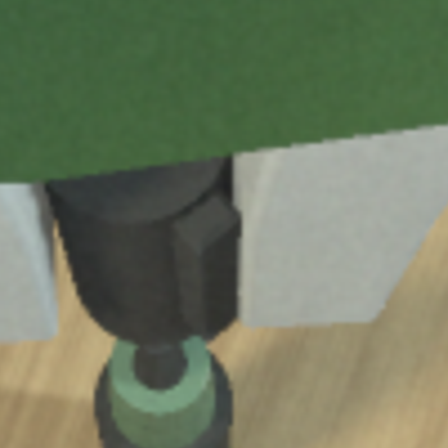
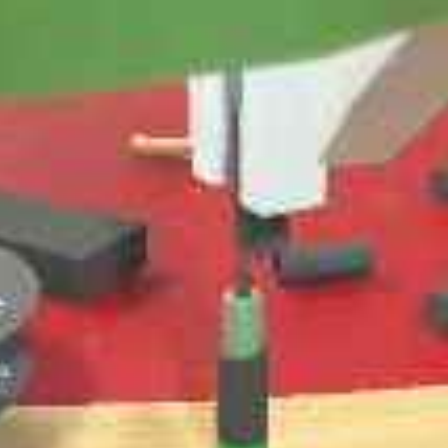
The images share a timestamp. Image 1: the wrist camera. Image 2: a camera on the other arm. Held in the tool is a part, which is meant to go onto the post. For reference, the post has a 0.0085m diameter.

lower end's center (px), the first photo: [154, 267]
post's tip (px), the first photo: [157, 336]
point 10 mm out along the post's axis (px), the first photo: [154, 299]
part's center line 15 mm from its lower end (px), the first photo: [144, 204]
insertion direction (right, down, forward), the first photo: [0.01, 0.38, 0.93]
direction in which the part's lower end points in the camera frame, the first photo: [0.04, 0.37, 0.93]
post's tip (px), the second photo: [242, 260]
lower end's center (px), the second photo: [261, 246]
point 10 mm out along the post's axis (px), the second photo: [242, 216]
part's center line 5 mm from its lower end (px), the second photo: [261, 224]
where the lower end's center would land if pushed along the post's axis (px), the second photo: [261, 256]
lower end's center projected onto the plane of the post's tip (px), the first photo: [155, 276]
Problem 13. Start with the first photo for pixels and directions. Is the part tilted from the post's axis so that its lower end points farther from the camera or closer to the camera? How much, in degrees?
0 degrees
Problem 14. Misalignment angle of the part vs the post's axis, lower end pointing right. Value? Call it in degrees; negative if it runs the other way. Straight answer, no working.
1
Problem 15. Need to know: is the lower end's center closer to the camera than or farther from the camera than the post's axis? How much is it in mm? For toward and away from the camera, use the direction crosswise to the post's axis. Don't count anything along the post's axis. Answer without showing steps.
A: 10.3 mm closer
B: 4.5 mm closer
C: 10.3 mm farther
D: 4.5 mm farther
D
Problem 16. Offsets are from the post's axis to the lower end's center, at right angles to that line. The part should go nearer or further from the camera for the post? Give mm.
Nearer, 4.5 mm.
